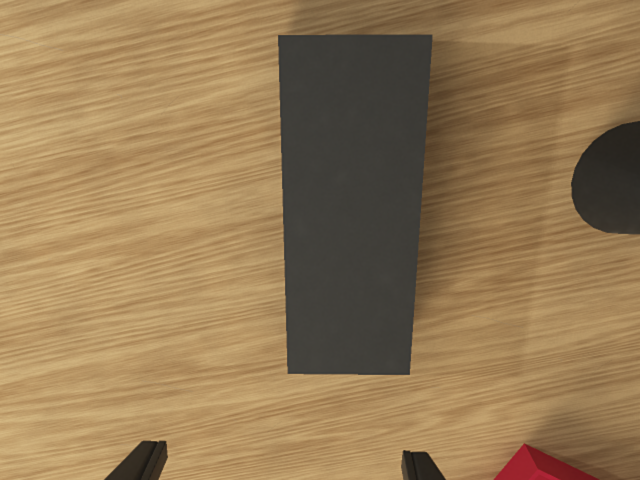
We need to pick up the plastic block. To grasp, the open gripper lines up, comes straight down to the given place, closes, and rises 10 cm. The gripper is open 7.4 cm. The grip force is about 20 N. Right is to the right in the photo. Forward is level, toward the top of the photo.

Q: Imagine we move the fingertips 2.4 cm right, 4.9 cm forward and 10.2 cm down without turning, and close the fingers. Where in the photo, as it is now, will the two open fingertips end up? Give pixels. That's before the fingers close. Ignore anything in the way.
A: (273, 212) and (426, 218)

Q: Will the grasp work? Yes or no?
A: Yes

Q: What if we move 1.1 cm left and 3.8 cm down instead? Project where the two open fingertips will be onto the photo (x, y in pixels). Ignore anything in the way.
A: (169, 376) and (358, 384)

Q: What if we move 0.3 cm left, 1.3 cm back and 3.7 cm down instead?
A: (192, 406) and (378, 413)

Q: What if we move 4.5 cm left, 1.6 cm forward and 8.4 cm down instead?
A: (127, 290) and (283, 296)

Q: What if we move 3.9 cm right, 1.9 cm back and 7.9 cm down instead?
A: (304, 362) and (457, 367)

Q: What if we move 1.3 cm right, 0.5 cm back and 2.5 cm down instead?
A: (224, 410) and (426, 418)

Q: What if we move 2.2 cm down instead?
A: (187, 403) and (392, 411)

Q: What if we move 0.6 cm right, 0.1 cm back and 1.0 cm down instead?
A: (196, 427) and (415, 436)
